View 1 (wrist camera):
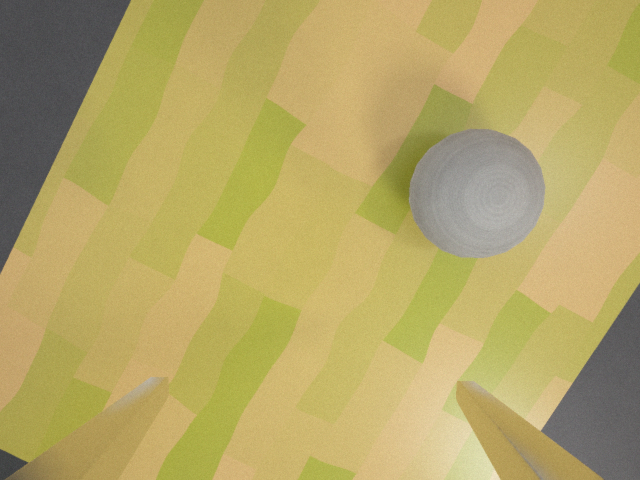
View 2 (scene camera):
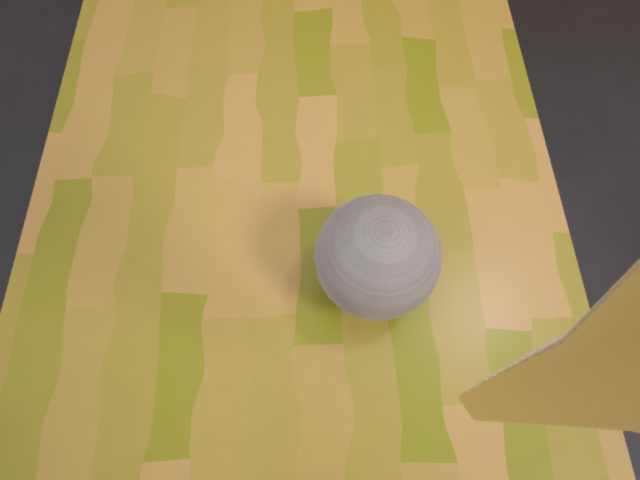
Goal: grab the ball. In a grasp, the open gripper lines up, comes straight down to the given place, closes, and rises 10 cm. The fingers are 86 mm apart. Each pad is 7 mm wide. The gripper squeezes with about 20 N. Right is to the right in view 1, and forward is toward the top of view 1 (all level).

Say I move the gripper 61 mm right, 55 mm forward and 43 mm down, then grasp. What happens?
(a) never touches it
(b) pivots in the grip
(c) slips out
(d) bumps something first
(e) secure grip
e
